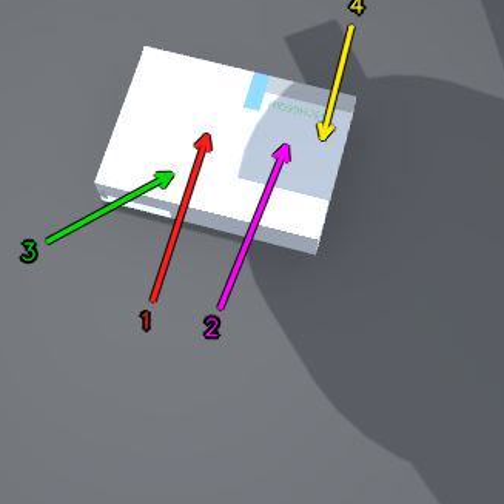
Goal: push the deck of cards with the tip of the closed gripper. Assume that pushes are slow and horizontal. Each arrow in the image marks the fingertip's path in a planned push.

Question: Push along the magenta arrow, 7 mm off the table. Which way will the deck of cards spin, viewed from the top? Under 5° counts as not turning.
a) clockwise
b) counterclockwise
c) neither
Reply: b
